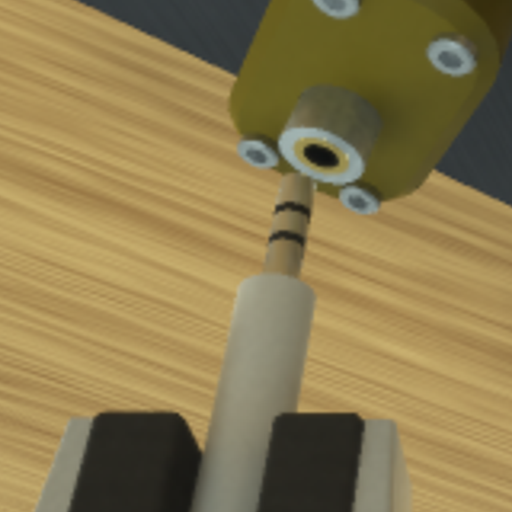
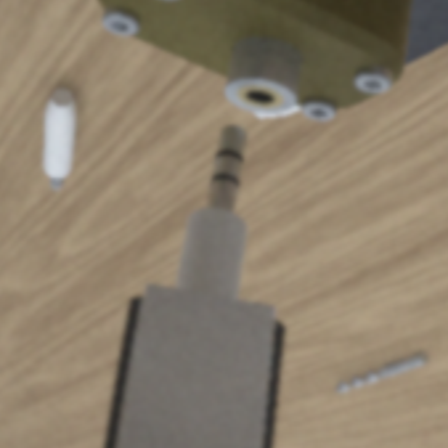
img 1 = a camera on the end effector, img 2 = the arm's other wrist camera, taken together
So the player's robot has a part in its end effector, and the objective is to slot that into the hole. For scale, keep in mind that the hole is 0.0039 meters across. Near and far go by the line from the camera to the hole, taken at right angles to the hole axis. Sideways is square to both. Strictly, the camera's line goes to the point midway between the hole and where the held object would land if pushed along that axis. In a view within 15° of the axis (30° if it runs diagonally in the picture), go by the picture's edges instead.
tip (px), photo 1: [299, 179]
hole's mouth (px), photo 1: [321, 156]
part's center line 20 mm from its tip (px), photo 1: [266, 349]
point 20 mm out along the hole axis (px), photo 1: [248, 313]
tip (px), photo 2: [234, 130]
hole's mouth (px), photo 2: [260, 96]
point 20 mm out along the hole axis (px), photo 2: [235, 246]
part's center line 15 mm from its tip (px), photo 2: [216, 232]
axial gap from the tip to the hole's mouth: 0.52 cm
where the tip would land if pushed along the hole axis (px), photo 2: [241, 93]
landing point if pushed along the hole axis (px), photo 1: [317, 141]
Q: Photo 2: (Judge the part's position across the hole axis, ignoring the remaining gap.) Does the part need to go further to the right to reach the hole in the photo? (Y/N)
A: Y
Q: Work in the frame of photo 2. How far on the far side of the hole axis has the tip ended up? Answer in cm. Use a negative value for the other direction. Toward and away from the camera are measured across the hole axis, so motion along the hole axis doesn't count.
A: -0.01
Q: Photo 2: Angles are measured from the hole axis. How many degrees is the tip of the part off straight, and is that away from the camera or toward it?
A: 12.3°, away from the camera
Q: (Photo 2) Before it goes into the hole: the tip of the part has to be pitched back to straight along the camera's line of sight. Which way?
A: Toward the lens
